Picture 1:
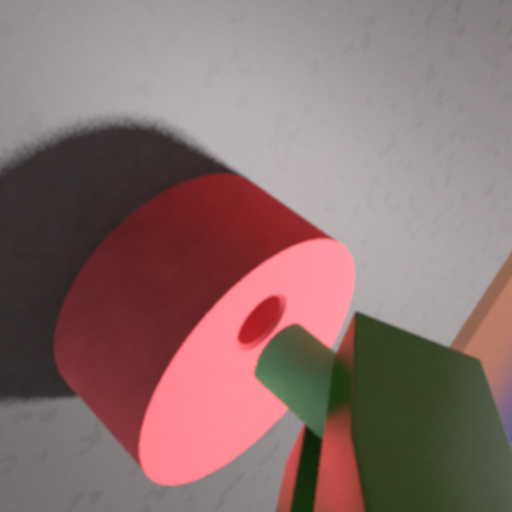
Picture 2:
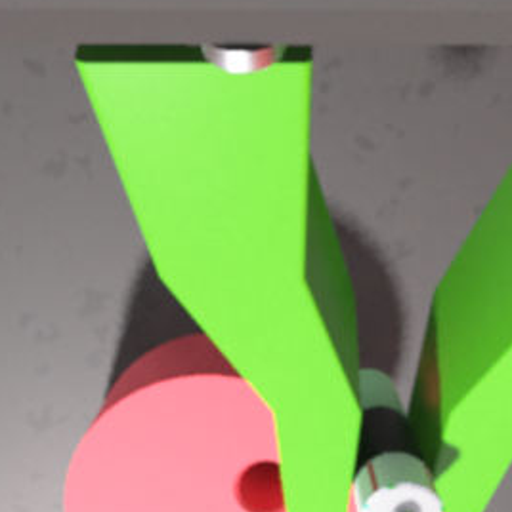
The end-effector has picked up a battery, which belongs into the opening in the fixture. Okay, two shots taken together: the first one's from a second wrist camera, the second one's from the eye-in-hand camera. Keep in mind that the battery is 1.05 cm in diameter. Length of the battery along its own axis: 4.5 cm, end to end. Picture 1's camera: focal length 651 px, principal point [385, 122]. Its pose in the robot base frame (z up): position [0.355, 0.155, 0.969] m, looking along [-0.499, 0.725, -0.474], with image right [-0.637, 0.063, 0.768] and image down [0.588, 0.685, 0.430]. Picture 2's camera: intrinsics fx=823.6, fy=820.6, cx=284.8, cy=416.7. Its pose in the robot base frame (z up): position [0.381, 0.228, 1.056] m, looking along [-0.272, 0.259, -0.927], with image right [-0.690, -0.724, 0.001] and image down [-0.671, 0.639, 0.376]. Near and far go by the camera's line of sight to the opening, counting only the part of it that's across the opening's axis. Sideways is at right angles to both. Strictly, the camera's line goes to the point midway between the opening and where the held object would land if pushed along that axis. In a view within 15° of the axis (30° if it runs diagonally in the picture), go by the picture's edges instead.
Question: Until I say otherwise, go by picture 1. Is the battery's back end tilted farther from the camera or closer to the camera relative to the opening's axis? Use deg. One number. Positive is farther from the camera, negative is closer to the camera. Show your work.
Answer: Leading end at [277, 350]
10 mm back along its center line: [323, 389]
If it were straight, that would be at [323, 390]
The difference has a component of 0.2 px closer to the camera
At about 2.31 px/mm, that's 0.2 / 2.31 = 0.1 mm
Its back end leans asin(0.1 / 10) = 1° that way, so its leading end points farther from the camera
=> -1
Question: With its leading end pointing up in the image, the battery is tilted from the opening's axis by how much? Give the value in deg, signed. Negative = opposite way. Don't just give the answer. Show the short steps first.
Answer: Leading end at [277, 350]
10 mm back along its center line: [323, 389]
If it were straight, that would be at [323, 390]
The difference has a component of 0.6 px up in the image
At about 7.13 px/mm, that's 0.6 / 7.13 = 0.1 mm
Its back end leans asin(0.1 / 10) = 1° that way, so its leading end points down in the image
=> -1
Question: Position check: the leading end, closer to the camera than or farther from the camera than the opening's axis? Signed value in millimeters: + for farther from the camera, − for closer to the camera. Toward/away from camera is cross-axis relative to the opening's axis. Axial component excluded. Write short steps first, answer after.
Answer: Picture 1: leading end at [277, 350], opening at [262, 322]
Picture 2: leading end at [366, 397], opening at [266, 488]
Let g be the gap along the axis, d the offset away from picture 1's camera, and s the offset downward in picture 1
s ≈ 2.0 mm
In picture 1 it looks 4.7 mm out along the axis: 0.89 g + 0.46 d = 4.7
In picture 2 it looks 16.5 mm across the axis (right is positive): -0.53 d - 0.85 s = 16.5
Solving: g = 23.0 mm, d = -34.3 mm
=> -34.3
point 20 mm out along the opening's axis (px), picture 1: [329, 378]
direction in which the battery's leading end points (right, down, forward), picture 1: [-0.77, -0.42, 0.48]
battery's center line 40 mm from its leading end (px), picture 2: [398, 506]
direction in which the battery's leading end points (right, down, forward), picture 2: [-0.01, -0.37, 0.93]
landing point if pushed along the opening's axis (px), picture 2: [355, 356]
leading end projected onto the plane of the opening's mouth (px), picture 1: [186, 271]
